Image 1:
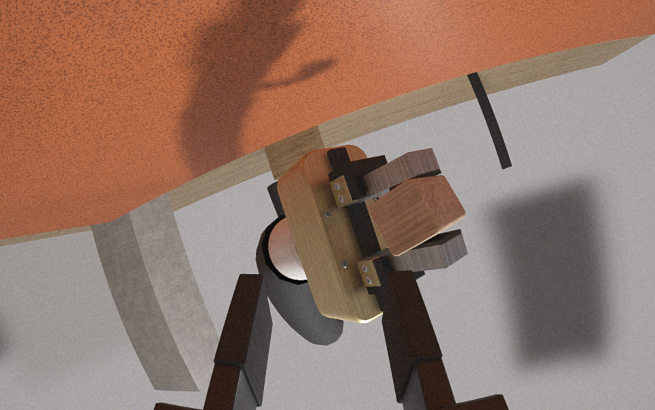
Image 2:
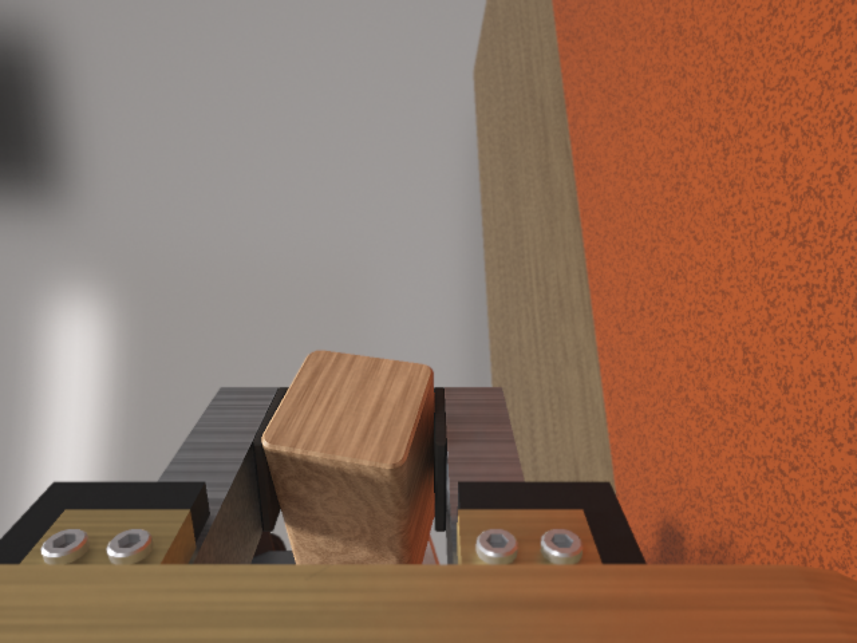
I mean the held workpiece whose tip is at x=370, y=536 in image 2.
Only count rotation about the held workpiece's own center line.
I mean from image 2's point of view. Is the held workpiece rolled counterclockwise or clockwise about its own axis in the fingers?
clockwise

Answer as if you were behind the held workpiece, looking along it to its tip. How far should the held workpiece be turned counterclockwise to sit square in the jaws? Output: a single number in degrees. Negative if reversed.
13

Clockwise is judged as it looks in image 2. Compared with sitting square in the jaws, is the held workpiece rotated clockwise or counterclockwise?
clockwise

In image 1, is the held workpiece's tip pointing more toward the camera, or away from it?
toward
